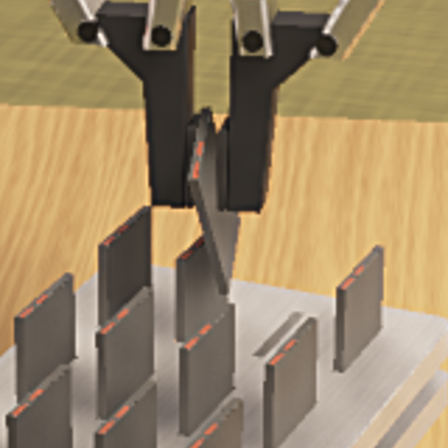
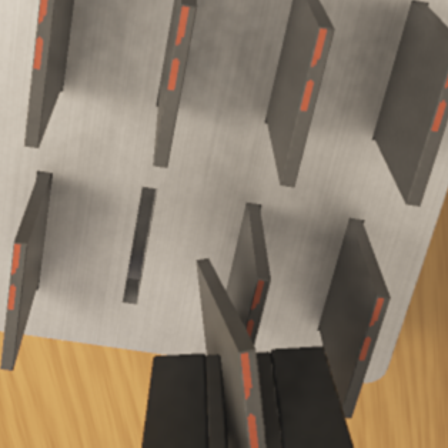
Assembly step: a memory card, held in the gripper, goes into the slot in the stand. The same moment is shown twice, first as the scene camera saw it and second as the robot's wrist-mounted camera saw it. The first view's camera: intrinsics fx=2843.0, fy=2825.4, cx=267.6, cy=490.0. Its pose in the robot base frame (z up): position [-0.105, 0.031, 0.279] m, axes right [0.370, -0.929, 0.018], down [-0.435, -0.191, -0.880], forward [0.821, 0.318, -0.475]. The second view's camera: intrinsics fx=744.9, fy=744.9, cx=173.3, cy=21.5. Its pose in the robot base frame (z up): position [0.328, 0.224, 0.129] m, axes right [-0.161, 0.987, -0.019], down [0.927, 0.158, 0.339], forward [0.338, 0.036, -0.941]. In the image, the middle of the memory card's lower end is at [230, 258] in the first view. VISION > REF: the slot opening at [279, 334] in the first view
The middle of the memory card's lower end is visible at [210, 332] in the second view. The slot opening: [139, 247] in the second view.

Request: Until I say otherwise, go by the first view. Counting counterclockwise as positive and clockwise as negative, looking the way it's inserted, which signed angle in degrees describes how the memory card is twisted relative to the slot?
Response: 15°

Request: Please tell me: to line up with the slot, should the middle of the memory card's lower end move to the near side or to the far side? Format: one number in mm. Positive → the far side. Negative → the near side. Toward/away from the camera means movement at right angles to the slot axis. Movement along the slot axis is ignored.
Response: -7.8

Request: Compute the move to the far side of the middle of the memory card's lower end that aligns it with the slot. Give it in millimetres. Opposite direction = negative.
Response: -7.8

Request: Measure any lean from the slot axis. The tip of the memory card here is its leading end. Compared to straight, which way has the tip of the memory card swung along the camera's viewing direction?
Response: Away from the camera

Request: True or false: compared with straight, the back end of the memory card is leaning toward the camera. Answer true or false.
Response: true

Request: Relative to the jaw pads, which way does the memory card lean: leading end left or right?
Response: Right

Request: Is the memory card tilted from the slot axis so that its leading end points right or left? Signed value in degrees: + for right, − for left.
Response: 12

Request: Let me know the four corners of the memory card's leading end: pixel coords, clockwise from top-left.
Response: [231, 222], [241, 221], [229, 294], [219, 295]

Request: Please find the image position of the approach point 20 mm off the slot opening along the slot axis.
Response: [281, 248]

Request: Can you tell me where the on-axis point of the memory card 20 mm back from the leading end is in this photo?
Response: [211, 186]

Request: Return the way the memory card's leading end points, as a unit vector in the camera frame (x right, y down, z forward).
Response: [0.19, 0.70, 0.69]

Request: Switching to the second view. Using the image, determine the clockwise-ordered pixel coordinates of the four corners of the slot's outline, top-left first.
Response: [142, 186], [158, 188], [137, 304], [122, 302]

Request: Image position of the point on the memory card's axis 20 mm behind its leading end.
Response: [236, 397]

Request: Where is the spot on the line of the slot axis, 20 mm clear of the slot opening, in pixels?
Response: [131, 330]

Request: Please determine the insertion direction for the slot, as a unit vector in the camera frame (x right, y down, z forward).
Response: [0.02, -0.34, 0.94]

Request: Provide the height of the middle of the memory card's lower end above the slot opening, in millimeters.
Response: 14.2

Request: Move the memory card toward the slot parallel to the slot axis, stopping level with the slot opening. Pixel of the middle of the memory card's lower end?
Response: [208, 273]

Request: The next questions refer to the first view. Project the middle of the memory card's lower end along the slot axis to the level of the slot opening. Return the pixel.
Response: [229, 318]

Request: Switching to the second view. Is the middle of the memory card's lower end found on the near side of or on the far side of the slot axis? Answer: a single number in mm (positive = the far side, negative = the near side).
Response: 5.1

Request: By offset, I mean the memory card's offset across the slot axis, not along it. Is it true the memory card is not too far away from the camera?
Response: No

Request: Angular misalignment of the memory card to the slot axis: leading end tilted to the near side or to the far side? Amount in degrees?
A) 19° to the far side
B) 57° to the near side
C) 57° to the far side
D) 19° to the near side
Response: A

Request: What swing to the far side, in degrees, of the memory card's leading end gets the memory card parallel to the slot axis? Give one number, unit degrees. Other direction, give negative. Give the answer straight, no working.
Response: -19
